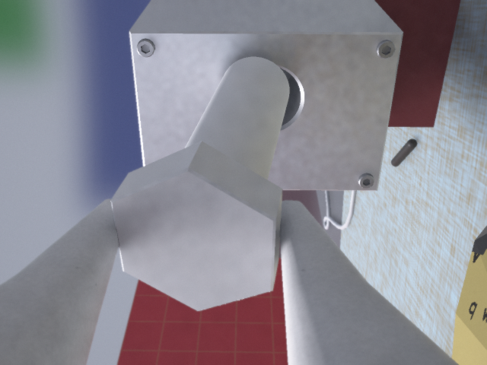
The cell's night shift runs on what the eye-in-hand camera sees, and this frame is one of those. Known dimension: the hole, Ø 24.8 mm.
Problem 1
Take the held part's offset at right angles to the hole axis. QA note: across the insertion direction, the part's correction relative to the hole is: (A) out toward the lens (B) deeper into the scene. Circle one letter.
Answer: B
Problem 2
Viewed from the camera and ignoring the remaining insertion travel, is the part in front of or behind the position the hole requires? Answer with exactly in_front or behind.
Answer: in_front
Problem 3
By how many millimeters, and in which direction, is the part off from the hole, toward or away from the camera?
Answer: 6.7 mm toward the camera
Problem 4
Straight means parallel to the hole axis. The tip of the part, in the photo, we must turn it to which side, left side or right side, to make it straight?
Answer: left
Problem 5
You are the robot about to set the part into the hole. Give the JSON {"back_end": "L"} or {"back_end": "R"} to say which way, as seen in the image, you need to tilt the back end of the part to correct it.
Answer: {"back_end": "R"}
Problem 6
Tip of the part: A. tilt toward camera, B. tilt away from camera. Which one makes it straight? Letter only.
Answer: B
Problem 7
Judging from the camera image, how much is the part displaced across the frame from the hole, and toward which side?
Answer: 4.0 mm toward the left
